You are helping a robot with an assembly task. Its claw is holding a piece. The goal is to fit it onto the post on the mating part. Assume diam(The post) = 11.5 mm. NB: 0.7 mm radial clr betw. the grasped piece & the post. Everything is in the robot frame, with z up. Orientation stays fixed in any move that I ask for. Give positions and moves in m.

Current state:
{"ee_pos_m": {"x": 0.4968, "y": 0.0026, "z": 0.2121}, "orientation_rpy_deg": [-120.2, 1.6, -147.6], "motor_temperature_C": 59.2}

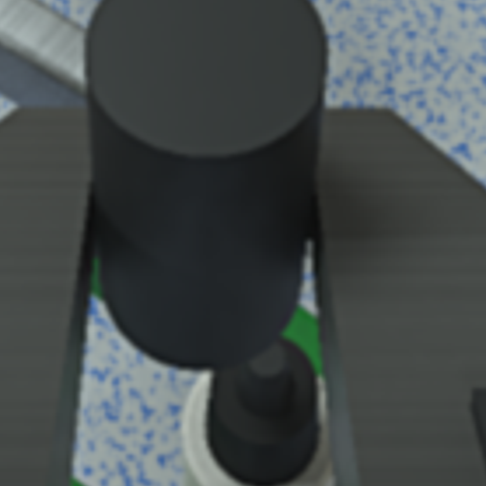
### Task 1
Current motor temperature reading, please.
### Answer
59.2 C

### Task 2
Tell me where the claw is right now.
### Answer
{"x": 0.4968, "y": 0.0026, "z": 0.2121}

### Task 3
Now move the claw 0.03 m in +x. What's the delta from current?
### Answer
{"x": 0.0300, "y": 0.0000, "z": 0.0000}
